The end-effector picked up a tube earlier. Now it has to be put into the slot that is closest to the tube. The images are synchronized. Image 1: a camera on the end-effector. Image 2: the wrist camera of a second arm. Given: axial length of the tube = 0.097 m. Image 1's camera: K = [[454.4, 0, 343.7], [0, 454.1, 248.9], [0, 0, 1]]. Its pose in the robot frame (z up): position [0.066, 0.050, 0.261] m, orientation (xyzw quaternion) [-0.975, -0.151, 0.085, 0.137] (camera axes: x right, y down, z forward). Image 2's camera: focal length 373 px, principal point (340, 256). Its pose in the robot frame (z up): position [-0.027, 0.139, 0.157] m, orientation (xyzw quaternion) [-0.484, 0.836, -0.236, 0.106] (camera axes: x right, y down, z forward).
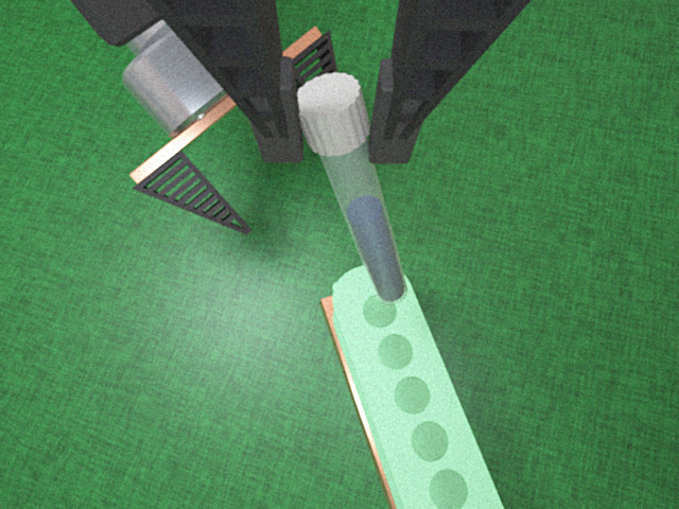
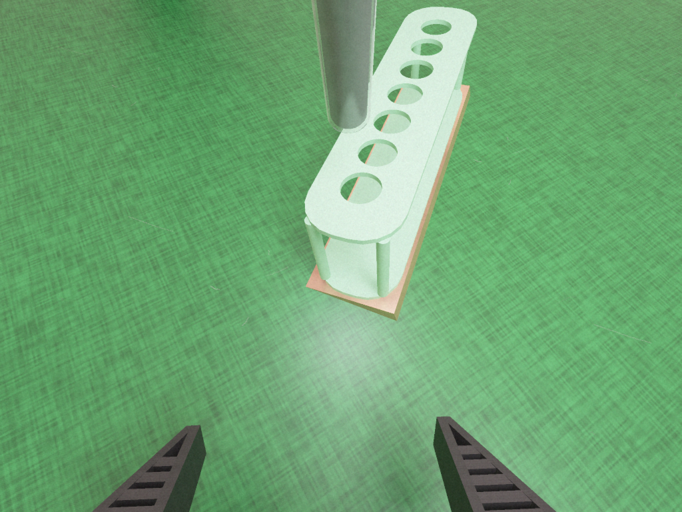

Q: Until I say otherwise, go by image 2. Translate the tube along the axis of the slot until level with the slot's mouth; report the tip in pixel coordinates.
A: (355, 187)
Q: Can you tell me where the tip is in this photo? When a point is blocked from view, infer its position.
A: (348, 115)
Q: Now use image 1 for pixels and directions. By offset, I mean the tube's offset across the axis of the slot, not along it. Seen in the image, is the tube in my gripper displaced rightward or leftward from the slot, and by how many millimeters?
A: Rightward, 2 mm
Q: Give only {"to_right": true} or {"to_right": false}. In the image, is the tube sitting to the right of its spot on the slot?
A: {"to_right": true}
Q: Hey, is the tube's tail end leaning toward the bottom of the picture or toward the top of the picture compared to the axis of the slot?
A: up
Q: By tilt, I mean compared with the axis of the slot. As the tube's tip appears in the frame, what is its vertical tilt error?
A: Tip tilted down
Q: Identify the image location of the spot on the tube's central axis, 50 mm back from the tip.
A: (366, 216)
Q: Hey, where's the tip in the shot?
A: (391, 291)
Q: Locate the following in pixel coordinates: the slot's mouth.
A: (379, 311)
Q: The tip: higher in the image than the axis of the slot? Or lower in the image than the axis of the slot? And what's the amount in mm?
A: higher, 1 mm
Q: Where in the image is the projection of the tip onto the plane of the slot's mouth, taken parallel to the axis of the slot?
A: (383, 308)
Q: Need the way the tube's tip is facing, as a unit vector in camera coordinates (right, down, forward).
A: [0.24, 0.55, 0.80]
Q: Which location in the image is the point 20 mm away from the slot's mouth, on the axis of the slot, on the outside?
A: (384, 300)
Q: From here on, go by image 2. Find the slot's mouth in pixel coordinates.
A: (360, 187)
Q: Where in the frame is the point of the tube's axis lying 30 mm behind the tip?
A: (345, 39)
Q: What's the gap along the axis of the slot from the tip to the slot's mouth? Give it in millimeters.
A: 32 mm
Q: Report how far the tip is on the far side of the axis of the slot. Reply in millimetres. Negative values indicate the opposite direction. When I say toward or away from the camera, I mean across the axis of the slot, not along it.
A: 0
